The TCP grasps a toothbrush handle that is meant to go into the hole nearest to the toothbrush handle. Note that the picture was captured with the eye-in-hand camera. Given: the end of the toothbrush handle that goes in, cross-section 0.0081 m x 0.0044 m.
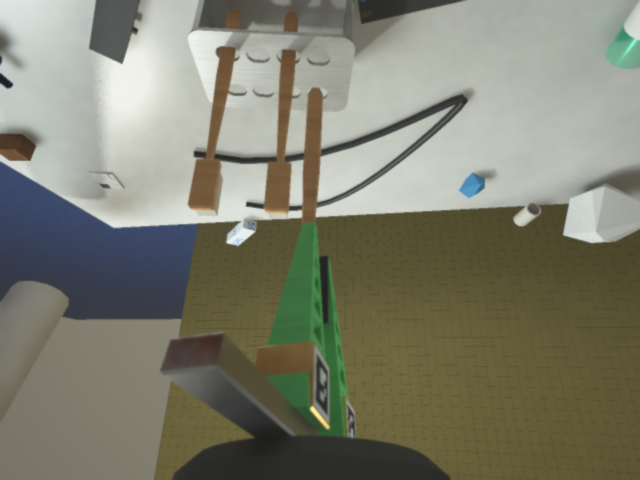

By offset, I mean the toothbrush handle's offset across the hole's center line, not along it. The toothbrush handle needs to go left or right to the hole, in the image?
Right
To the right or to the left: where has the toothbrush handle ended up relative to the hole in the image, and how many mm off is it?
To the left, 1.0 mm
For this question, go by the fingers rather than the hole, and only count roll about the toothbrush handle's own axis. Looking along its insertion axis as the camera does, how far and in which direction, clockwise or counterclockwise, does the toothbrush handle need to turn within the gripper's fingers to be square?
It needs to turn 19° counterclockwise in the fingers.
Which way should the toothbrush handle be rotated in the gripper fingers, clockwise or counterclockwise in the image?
Counterclockwise
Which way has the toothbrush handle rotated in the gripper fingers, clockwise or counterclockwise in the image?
Clockwise
